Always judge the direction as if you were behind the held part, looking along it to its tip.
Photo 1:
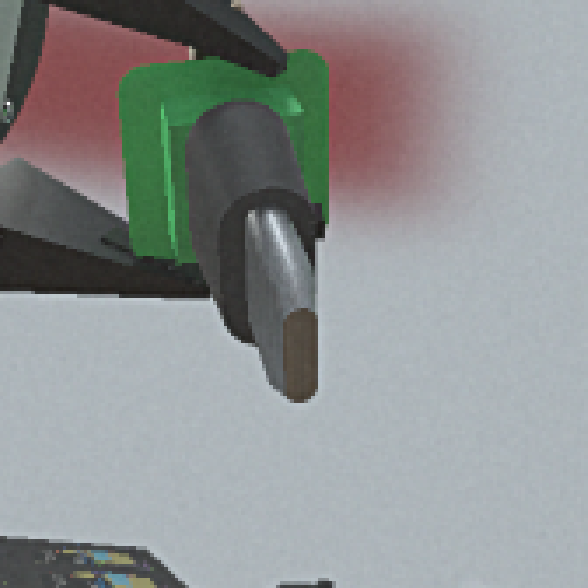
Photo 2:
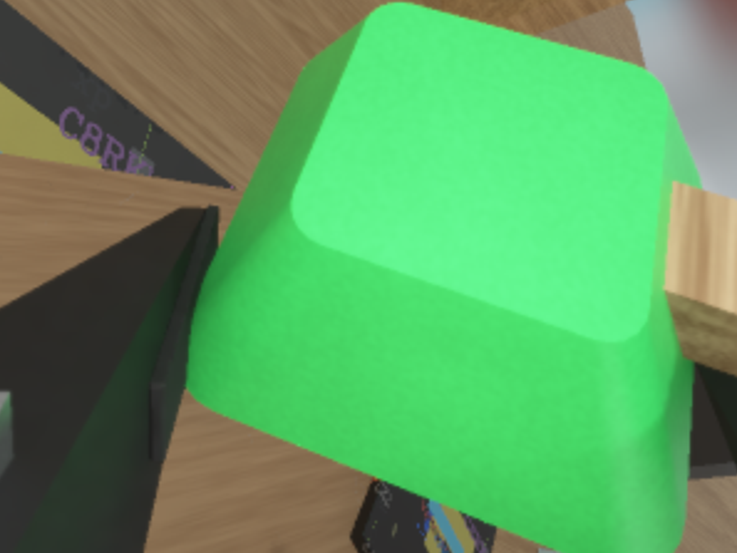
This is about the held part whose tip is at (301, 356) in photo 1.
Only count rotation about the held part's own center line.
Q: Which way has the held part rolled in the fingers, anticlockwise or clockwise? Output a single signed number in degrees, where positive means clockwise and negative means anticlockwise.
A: 17
